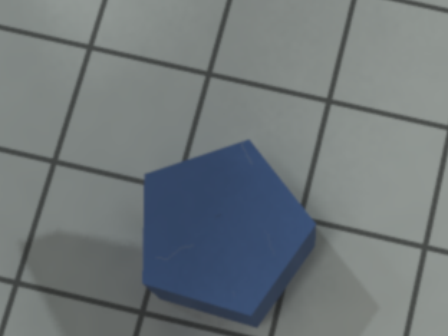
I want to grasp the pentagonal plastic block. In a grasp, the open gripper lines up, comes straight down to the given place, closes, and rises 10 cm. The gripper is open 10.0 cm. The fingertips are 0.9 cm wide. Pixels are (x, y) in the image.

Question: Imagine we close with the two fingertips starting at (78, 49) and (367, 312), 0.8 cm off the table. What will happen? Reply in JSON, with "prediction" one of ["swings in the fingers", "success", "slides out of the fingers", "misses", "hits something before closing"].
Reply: {"prediction": "success"}
